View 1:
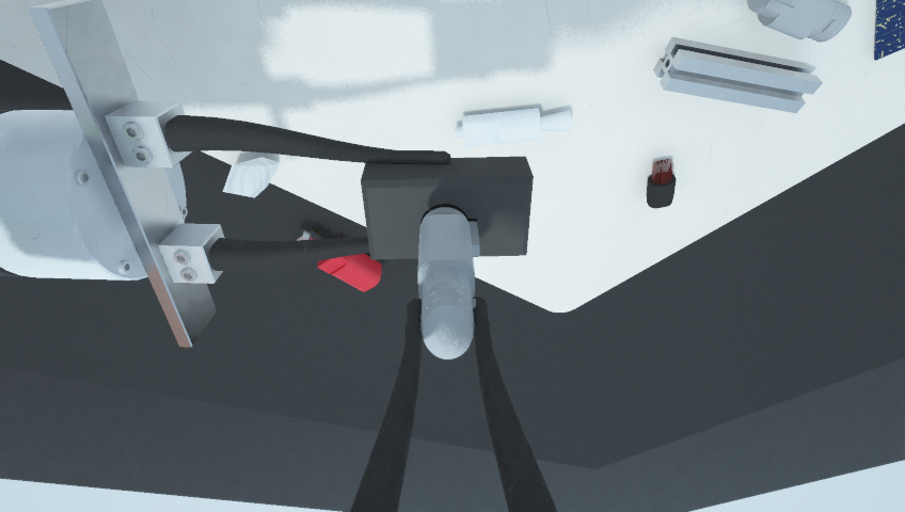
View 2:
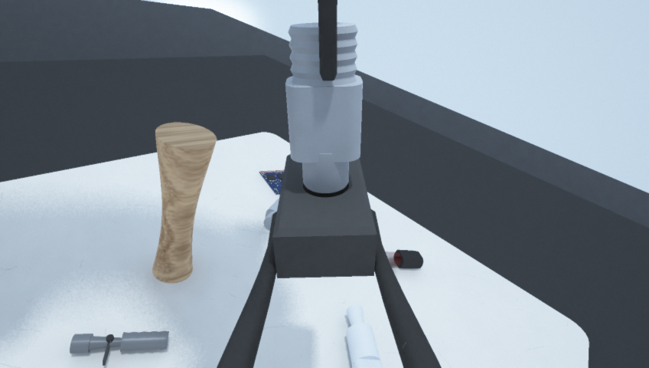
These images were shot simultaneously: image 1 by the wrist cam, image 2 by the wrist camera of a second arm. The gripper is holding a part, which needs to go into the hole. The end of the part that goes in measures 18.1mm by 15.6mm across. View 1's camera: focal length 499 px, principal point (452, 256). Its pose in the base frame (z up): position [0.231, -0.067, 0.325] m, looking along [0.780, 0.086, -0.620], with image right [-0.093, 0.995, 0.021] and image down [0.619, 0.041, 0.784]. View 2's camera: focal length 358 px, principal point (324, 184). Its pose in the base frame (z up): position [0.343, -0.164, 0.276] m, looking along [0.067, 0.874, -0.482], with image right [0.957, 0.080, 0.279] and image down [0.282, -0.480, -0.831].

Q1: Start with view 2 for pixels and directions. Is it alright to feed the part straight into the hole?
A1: Yes. It's lined up and straight, so guide it straight in.
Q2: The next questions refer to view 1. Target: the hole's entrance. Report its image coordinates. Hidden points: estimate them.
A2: (444, 225)
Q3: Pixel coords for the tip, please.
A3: (444, 227)
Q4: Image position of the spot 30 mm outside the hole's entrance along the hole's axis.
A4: (446, 281)
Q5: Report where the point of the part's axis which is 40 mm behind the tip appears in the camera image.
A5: (447, 307)
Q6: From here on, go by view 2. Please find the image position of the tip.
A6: (325, 182)
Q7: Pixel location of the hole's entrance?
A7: (325, 185)
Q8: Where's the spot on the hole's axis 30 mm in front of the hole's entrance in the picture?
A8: (324, 99)
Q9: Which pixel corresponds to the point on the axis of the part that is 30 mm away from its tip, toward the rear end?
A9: (324, 95)
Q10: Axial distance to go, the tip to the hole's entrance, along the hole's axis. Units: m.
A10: 0.001 m
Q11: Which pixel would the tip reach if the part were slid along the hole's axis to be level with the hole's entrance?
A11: (325, 185)
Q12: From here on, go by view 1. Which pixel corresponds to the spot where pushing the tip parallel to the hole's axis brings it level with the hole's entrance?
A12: (444, 225)
